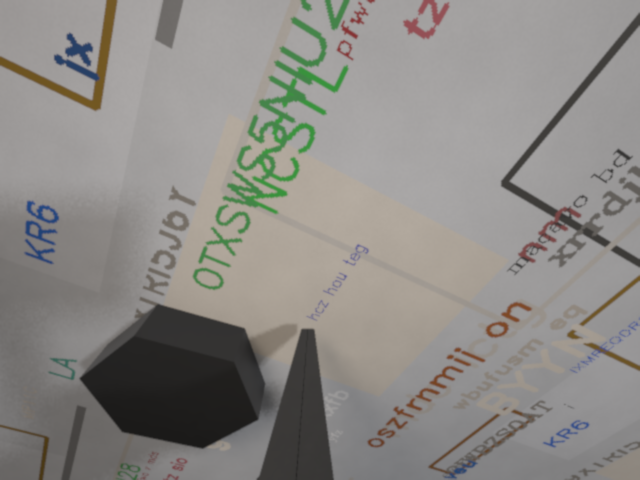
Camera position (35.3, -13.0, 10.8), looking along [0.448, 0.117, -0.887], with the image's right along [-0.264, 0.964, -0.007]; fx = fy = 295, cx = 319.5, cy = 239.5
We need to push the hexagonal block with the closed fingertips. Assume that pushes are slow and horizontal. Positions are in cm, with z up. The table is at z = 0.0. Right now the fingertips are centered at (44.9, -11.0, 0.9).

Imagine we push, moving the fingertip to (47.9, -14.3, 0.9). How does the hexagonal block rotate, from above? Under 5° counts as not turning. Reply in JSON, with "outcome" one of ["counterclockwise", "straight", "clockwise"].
{"outcome": "straight"}

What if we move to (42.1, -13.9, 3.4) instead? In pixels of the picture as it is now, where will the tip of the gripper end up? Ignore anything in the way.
(238, 309)

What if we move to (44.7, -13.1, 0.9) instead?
(261, 319)

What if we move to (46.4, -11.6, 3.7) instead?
(280, 411)

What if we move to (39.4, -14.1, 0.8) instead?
(261, 203)
